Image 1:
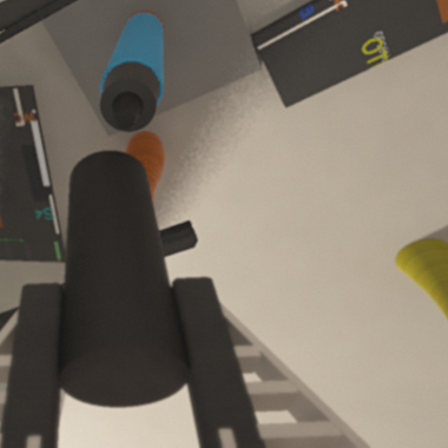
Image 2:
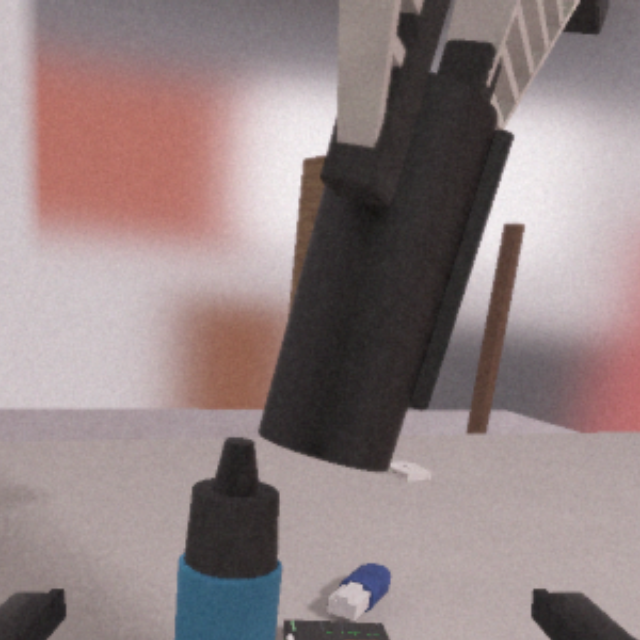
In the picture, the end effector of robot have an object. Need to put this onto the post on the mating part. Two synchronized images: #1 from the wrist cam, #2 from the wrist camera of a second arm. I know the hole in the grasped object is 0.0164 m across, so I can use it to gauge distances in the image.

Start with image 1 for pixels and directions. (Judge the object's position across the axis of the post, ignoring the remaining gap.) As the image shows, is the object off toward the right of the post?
No
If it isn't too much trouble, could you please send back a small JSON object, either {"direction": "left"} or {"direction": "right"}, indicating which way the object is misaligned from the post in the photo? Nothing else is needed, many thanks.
{"direction": "left"}
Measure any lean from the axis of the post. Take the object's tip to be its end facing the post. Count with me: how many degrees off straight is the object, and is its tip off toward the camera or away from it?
5 degrees, toward the camera.
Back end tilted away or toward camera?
away
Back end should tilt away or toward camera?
toward
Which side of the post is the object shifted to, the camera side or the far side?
The far side, 16.1 mm.
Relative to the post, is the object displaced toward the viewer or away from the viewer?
Away from the viewer
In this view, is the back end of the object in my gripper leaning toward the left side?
No
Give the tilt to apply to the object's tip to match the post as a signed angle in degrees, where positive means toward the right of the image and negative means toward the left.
+11°
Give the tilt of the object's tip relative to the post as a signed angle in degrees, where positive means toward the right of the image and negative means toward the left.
-11°
